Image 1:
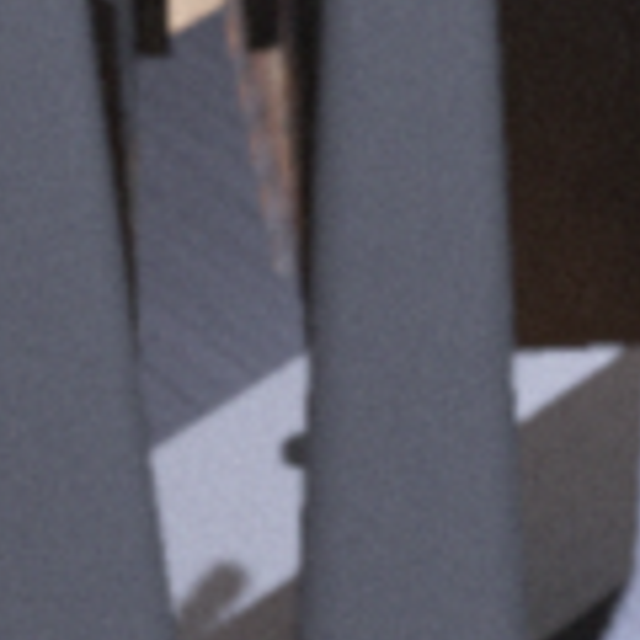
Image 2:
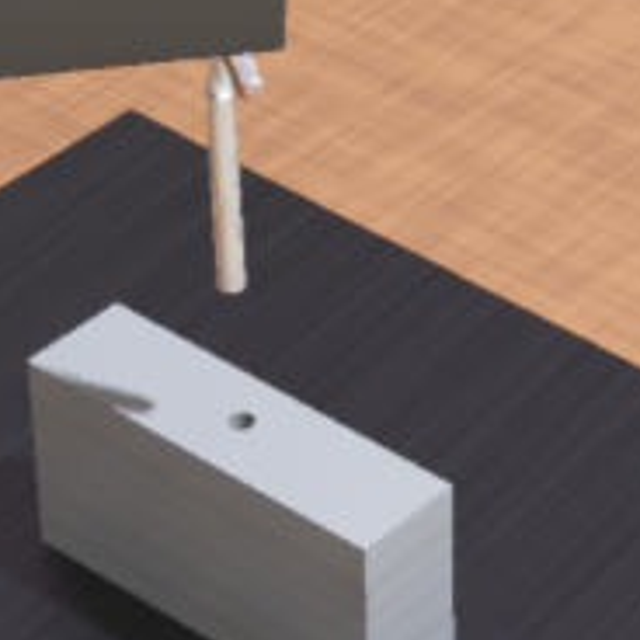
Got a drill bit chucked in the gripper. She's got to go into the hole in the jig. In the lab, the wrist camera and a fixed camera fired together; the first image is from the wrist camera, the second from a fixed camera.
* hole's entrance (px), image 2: (241, 421)
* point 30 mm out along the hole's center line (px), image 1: (292, 137)
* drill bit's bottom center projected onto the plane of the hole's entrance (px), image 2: (237, 422)
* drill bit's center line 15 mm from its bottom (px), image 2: (223, 170)
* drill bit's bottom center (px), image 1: (298, 262)
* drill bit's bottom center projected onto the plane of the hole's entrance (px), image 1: (304, 456)
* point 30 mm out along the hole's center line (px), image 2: (232, 207)
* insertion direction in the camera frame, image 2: [-0.03, 0.86, 0.50]
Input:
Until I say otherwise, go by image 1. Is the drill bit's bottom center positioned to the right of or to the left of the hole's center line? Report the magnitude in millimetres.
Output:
0 mm
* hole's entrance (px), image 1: (303, 450)
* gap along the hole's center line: 19 mm
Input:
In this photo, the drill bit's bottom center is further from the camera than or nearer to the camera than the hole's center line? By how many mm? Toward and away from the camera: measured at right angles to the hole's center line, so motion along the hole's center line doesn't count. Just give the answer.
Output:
0 mm
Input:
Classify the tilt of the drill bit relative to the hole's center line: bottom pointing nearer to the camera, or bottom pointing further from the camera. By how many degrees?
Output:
0 degrees
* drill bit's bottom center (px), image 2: (231, 287)
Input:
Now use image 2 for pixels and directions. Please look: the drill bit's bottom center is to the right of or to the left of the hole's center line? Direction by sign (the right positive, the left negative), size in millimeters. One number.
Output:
0
